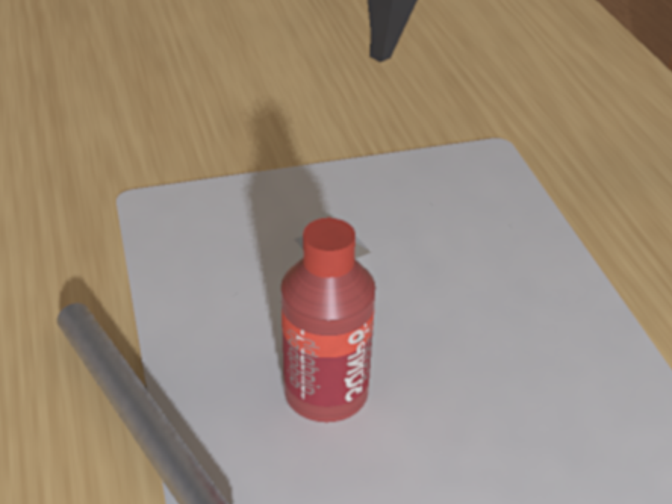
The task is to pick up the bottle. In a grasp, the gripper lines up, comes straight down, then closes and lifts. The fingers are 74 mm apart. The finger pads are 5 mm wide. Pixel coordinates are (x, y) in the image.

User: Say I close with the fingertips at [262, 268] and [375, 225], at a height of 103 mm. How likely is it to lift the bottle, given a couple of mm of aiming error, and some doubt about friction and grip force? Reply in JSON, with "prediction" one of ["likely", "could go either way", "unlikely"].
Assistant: {"prediction": "unlikely"}
